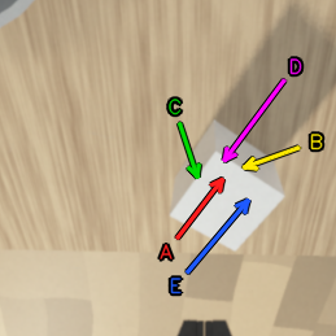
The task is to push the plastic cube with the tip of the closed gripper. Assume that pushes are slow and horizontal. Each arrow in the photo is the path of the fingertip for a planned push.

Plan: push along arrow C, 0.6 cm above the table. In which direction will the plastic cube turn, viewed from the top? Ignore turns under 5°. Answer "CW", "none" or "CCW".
CCW
